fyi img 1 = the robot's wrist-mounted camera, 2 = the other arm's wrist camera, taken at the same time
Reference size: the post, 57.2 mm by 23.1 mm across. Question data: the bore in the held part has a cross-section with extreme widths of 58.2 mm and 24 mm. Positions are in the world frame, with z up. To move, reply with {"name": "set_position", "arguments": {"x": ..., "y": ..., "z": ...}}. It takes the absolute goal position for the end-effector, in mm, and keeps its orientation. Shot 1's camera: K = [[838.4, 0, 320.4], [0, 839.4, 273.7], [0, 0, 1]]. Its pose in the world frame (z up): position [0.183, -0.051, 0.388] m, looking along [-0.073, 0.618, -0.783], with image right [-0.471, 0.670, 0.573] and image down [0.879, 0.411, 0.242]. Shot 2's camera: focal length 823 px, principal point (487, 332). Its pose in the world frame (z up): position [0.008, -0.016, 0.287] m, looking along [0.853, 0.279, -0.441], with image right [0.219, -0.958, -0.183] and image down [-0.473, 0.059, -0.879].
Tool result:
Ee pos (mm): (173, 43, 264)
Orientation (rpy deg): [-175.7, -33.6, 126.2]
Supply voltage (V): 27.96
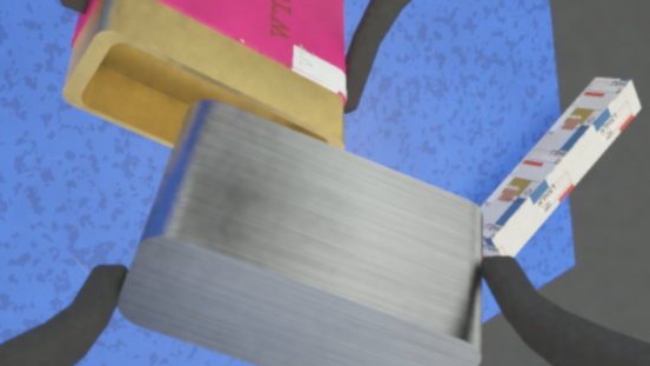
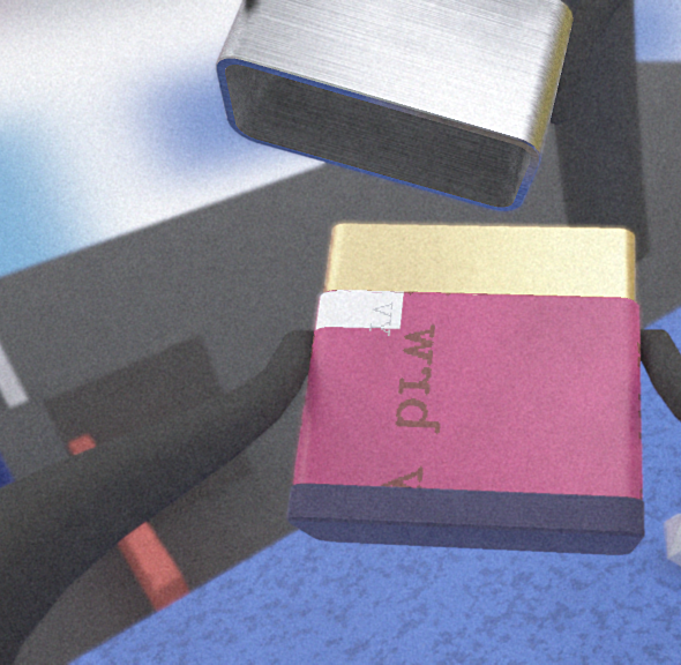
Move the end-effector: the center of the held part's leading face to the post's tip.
{"name": "set_position", "arguments": {"x": 169, "y": 25, "z": 240}}
